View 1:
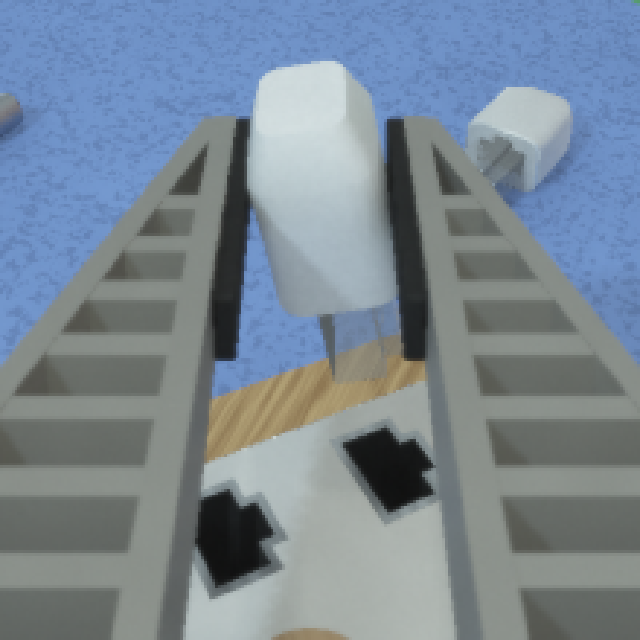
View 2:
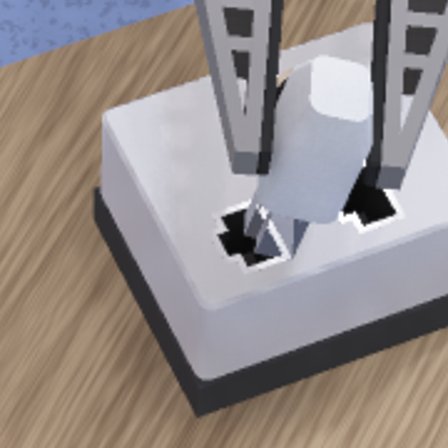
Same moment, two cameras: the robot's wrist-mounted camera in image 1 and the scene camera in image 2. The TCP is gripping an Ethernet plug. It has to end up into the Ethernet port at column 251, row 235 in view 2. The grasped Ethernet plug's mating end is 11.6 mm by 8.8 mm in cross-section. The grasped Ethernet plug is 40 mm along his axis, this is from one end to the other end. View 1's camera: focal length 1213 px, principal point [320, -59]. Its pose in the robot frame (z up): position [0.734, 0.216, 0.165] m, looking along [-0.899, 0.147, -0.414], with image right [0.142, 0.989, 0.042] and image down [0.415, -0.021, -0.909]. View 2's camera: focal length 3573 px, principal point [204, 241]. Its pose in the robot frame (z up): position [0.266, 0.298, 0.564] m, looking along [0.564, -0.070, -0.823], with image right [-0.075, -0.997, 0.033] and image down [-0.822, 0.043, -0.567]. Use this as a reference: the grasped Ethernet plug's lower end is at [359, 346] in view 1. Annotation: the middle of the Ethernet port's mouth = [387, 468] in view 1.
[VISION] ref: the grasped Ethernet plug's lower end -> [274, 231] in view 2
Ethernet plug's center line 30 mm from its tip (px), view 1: [317, 164]
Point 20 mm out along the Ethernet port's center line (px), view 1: [398, 346]
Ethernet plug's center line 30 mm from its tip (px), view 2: [323, 124]
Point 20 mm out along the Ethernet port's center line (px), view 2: [256, 170]
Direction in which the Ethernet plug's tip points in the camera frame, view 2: [-0.26, 0.59, 0.76]
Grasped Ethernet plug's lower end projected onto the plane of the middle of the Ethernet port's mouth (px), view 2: [271, 272]
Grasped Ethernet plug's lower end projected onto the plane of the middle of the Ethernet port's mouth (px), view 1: [354, 420]

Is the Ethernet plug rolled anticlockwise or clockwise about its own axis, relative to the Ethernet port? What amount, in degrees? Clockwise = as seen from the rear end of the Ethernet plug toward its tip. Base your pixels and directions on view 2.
Clockwise, 28°

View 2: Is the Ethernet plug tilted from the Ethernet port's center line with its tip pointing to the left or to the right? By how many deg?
Left, 13°

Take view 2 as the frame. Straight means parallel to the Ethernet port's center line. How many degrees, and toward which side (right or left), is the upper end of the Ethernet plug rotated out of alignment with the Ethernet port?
13° to the right

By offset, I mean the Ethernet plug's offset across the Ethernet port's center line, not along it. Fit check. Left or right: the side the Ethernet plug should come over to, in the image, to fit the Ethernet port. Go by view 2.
Left

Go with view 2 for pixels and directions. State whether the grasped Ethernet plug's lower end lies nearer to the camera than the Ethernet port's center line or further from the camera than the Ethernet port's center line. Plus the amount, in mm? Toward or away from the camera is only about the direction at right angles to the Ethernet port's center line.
Nearer, 7.6 mm

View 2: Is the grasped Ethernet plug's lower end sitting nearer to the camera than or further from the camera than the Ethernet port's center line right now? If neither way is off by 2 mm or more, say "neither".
Nearer

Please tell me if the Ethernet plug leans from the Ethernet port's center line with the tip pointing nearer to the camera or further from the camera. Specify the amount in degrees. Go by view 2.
Nearer, 4°

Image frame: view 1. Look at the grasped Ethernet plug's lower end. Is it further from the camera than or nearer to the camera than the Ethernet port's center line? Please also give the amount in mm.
Further, 7.2 mm

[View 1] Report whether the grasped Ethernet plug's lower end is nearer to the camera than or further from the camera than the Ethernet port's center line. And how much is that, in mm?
Further, 7.2 mm
